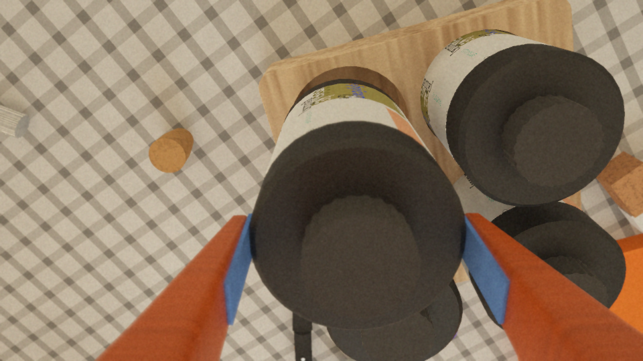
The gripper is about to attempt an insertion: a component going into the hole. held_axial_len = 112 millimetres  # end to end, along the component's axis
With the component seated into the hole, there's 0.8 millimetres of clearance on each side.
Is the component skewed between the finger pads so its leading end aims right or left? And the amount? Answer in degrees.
0°

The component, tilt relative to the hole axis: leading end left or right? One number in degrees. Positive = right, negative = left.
0

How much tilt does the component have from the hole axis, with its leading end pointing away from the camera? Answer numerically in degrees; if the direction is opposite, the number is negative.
2

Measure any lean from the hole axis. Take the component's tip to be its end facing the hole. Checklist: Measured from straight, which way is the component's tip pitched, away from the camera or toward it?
The tip is pitched 2° away from the camera.
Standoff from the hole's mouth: 19.4 mm
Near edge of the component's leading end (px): (334, 83)
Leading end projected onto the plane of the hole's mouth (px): (342, 129)
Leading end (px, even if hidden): (344, 141)
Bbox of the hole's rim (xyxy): [289, 66, 409, 181]
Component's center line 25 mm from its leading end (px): (346, 158)
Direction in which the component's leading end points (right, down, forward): [0.02, -0.35, 0.94]
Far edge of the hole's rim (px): (358, 180)
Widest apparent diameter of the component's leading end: 117 px
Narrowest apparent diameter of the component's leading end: 112 px
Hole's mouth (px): (349, 126)
